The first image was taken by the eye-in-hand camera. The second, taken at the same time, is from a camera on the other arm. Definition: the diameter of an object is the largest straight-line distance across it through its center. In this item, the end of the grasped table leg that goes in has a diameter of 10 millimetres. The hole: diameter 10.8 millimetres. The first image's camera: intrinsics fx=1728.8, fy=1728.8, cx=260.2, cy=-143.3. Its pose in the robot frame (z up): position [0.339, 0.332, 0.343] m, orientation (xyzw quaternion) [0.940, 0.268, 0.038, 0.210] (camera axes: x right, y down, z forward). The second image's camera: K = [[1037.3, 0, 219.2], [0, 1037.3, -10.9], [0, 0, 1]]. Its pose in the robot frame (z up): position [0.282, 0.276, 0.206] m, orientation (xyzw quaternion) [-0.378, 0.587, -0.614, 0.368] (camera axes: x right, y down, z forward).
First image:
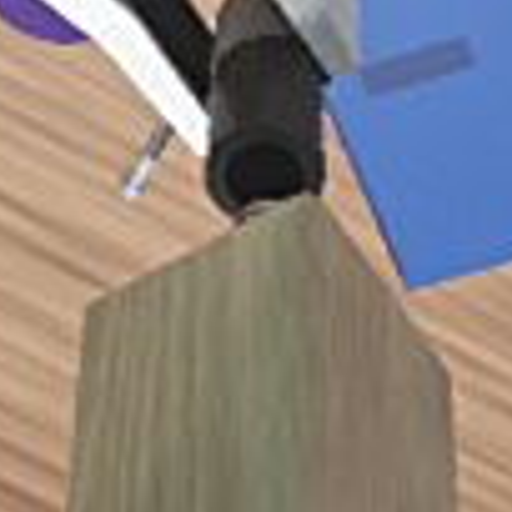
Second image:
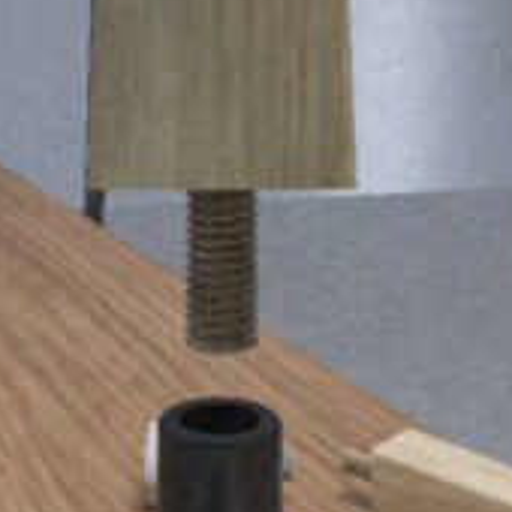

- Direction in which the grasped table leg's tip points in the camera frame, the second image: [0.00, 1.00, -0.02]
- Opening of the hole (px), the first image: (264, 177)
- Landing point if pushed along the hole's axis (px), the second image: (221, 412)
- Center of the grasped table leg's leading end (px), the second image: (221, 343)
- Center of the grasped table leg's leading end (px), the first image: (270, 230)
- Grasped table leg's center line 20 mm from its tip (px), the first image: (268, 332)
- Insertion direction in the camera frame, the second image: [0.00, 1.00, -0.02]
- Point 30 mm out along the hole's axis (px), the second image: (219, 184)

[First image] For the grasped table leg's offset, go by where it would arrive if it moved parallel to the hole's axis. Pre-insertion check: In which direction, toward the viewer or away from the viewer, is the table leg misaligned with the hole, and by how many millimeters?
Away from the viewer, 1.9 mm

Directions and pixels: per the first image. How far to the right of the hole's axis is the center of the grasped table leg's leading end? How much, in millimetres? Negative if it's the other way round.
0.9

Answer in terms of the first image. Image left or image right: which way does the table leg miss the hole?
Image right
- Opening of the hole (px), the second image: (219, 418)
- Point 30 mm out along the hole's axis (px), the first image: (260, 325)
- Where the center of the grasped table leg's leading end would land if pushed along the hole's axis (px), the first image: (271, 190)
